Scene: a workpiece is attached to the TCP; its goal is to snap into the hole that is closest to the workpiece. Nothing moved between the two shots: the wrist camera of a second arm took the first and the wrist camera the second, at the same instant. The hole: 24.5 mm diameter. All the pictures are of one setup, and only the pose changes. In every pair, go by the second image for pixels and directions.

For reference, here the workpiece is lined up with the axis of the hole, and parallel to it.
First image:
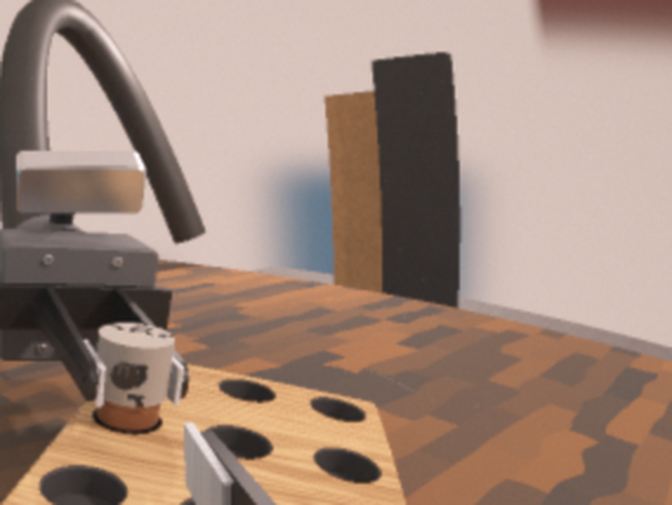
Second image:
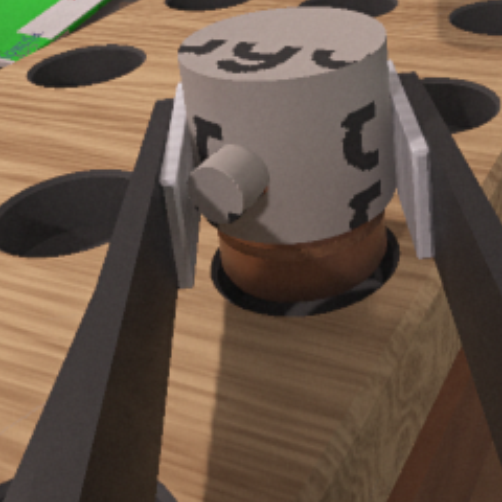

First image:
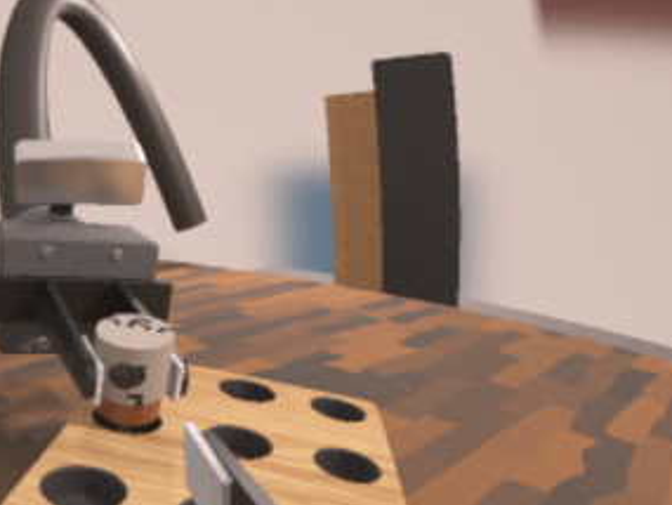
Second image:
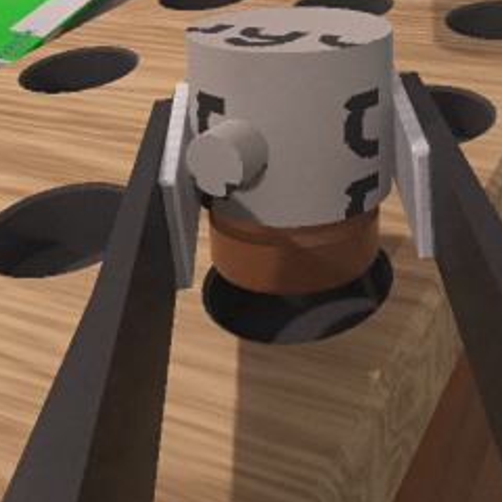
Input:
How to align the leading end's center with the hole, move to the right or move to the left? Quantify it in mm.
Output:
0 mm
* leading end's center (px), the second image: [295, 253]
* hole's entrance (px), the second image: [297, 278]

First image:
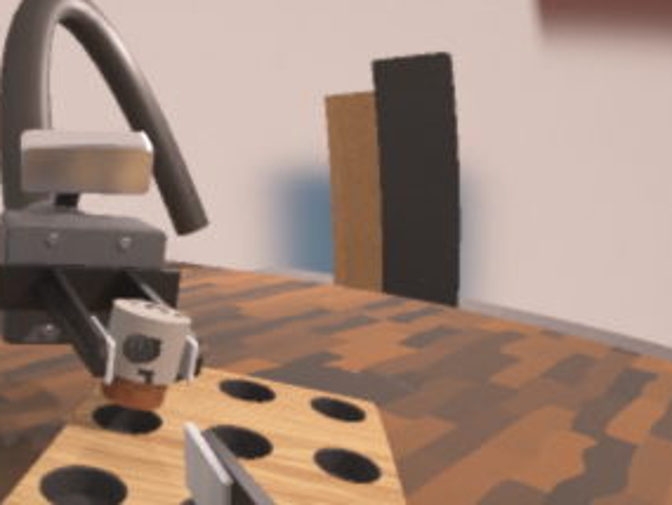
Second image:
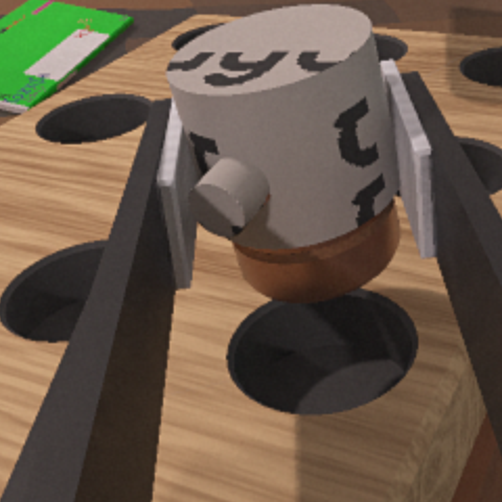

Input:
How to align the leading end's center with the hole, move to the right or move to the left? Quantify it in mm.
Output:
1 mm left
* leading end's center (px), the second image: [321, 250]
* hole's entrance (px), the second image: [322, 343]

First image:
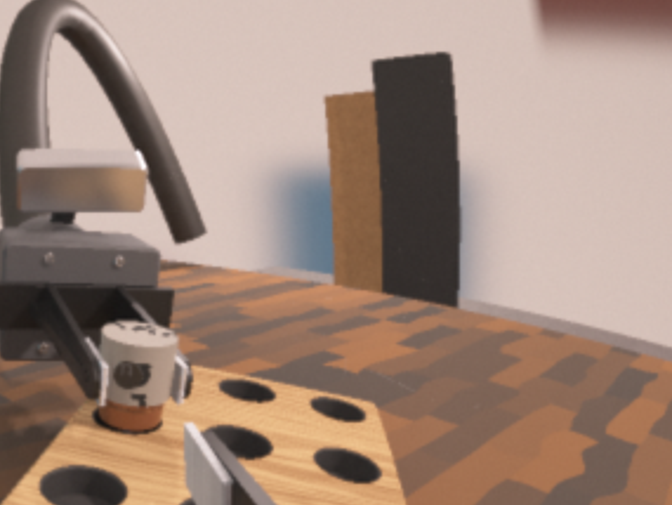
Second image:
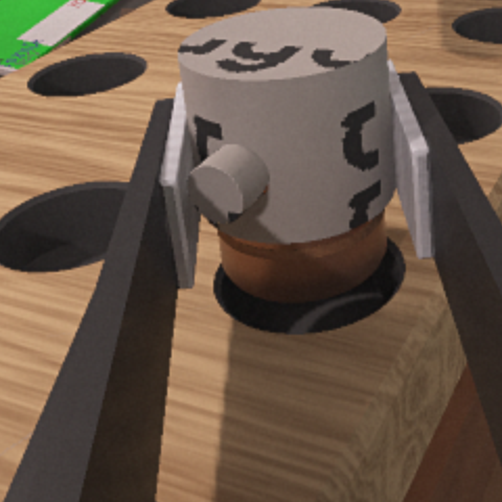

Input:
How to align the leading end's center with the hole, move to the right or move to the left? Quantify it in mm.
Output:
0 mm
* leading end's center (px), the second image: [305, 253]
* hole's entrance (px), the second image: [309, 271]

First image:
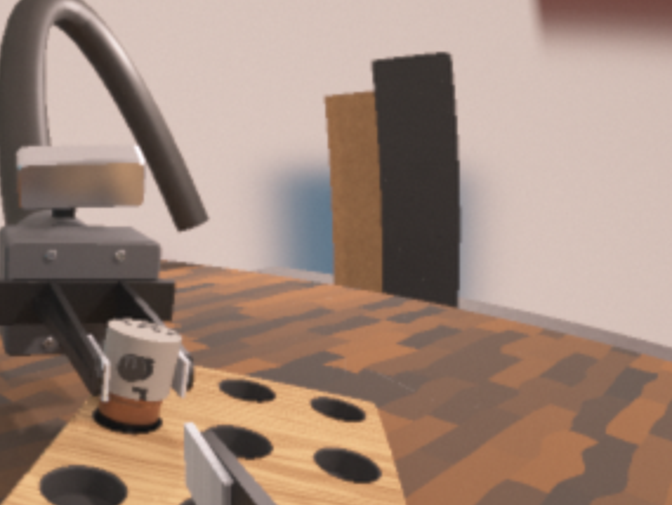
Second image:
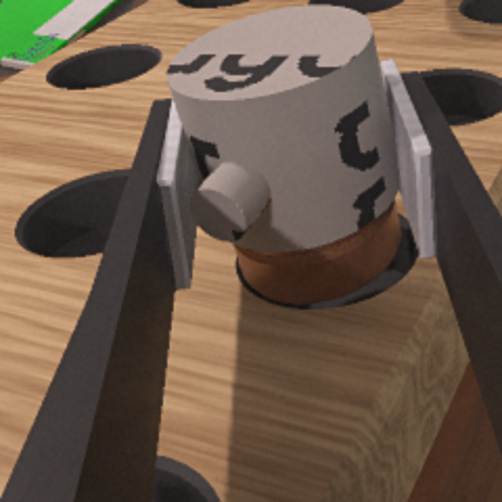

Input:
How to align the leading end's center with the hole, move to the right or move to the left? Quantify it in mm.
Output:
1 mm right
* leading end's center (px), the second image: [322, 250]
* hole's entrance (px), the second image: [327, 249]
